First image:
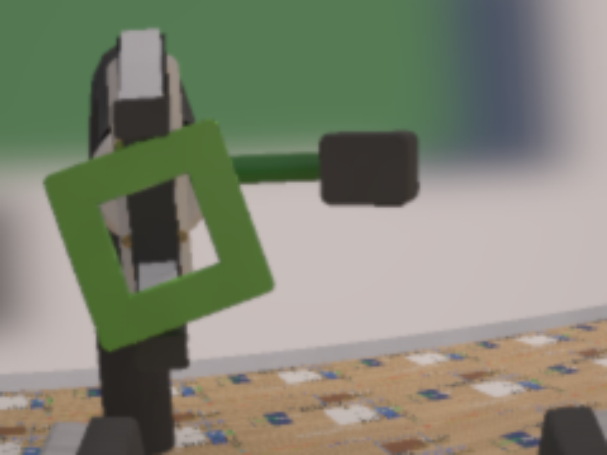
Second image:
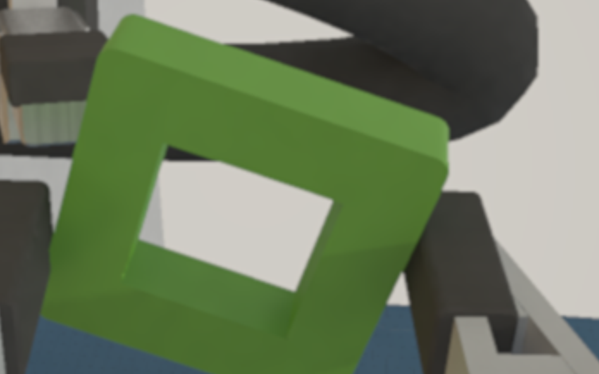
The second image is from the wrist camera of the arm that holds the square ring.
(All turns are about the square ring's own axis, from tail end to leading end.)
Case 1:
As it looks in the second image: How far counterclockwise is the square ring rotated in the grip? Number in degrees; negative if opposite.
-15.0
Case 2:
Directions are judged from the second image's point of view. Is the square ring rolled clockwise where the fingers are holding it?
Yes
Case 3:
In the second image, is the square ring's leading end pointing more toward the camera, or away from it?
Away
